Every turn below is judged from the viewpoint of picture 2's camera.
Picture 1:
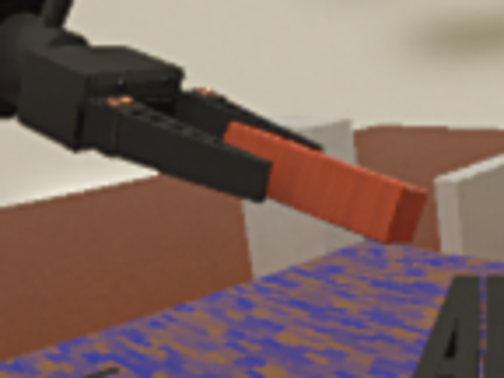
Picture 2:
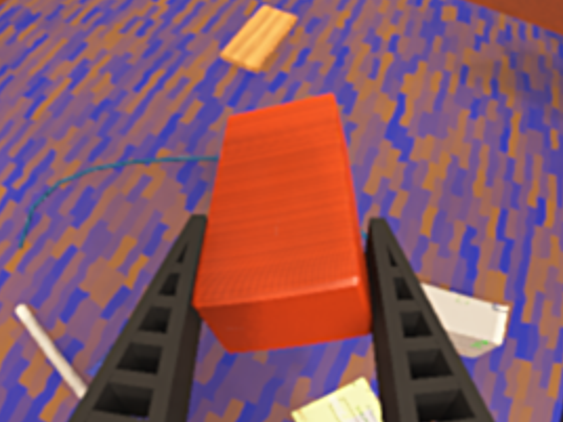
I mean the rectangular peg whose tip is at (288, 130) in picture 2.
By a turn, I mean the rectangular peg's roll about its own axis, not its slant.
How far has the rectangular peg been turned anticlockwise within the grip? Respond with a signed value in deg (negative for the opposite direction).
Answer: 15
